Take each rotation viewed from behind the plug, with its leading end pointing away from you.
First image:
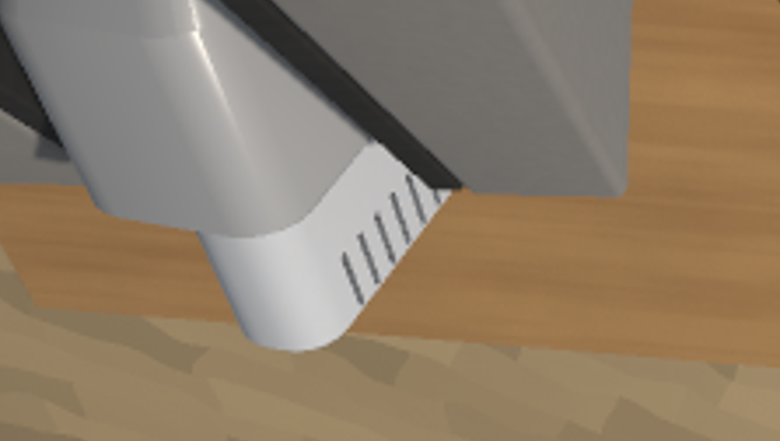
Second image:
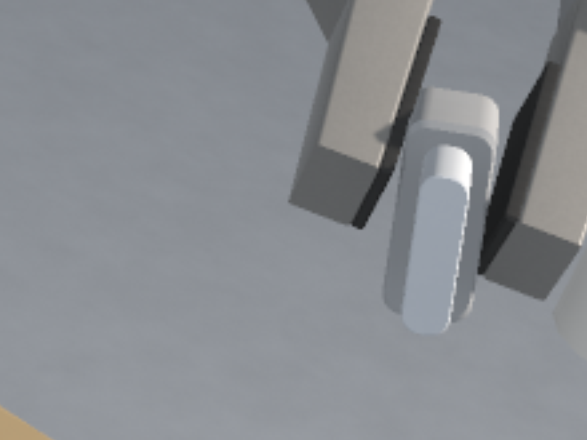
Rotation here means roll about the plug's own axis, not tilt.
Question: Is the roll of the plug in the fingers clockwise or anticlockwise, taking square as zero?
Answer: Clockwise
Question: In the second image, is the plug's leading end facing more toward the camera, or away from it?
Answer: Toward
